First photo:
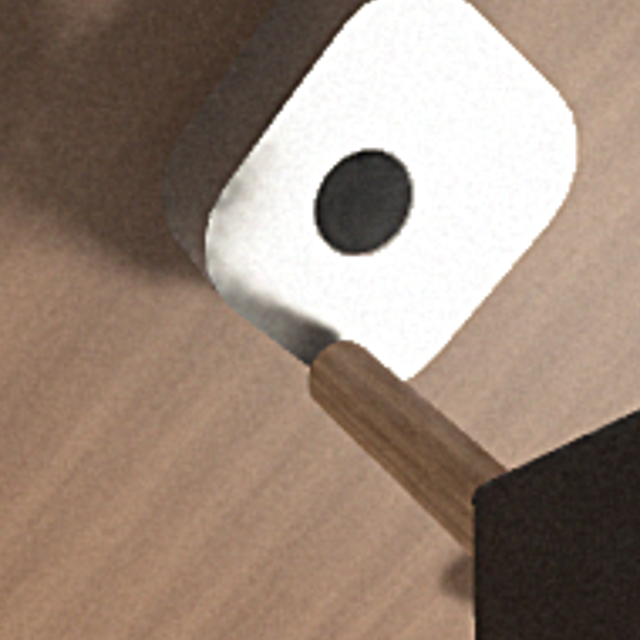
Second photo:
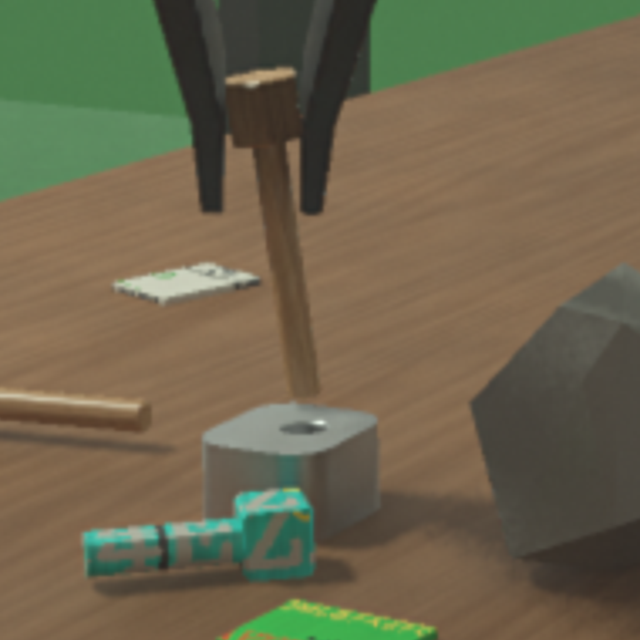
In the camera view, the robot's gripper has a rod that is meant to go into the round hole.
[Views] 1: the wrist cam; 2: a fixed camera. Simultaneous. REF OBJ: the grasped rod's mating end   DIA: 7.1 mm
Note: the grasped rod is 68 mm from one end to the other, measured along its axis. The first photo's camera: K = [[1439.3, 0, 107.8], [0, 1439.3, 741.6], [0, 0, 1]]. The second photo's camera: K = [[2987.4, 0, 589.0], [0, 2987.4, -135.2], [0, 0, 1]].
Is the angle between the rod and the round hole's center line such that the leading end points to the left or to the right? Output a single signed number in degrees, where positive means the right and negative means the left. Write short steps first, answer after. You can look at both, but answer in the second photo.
Leading end at (305, 394)
50 mm back along its center line: (271, 160)
If it were straight, that would be at (300, 159)
The difference has a component of 29.2 px to the left
At about 4.85 px/mm, that's 29.2 / 4.85 = 6.0 mm
Its tail end leans asin(6.0 / 50) = 7° that way, so its leading end points to the right
Answer: 7
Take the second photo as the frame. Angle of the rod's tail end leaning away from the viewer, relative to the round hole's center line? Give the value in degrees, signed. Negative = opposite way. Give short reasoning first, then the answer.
If it were straight, the rod would be seen about 74° from end-on
It's seen about 76° from end-on
Its tail end leans 76 - 74 = 2° away from the viewer, so its leading end points toward the viewer
Answer: 2
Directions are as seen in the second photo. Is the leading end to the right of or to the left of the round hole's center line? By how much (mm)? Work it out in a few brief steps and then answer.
Leading end at (305, 394), round hole at (304, 427)
Gap along the axis ≈ 2.4 mm
Pushed straight in, it lands at (305, 406)
Its miss has a component of 1.2 px to the right
Scale that way ≈ 4.87 px/mm
Offset = 1.2 / 4.87 = 0.2 mm
Answer: 0.2 mm right
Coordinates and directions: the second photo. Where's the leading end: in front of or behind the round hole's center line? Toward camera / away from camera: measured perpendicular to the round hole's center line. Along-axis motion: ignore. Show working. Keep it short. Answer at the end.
The second photo: leading end at (305, 394), round hole at (304, 427)
The first photo: leading end at (338, 372), round hole at (364, 204)
Let g be the gap along the axis, d the offset away from the second photo's camera, and s the offset to the right in the second photo
s ≈ 0.2 mm
In the second photo it looks 6.7 mm out along the axis: 0.96 g + 0.28 d = 6.7
In the first photo it looks 13.4 mm across the axis (down is positive): 0.85 d + 0.52 s = 13.4
Solving: g = 2.4 mm, d = 15.6 mm
Answer: behind
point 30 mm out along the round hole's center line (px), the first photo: (494, 313)
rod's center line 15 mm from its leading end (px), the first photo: (408, 437)
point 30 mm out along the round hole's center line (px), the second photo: (301, 283)
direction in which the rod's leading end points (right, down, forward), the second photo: [0.13, 0.99, 0.09]
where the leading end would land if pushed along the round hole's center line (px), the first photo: (330, 363)
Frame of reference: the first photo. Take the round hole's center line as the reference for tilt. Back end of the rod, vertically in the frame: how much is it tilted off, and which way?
2°, down
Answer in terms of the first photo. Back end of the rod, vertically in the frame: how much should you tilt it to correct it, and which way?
2°, up
